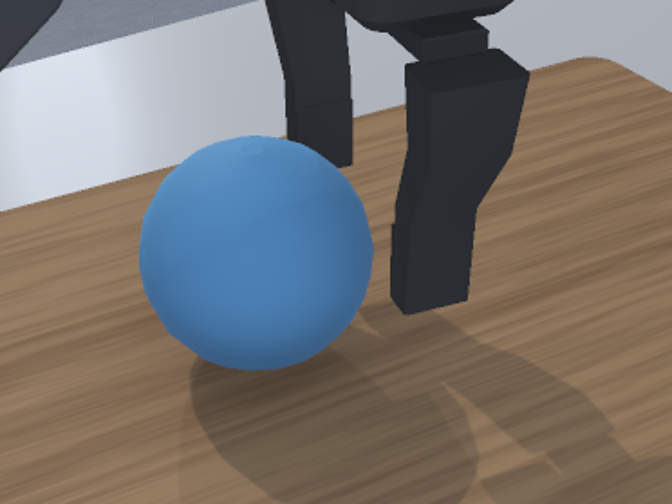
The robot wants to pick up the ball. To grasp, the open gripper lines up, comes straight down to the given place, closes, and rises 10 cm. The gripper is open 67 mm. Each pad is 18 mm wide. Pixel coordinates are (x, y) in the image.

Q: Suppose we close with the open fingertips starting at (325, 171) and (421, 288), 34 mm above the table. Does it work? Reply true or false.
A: false
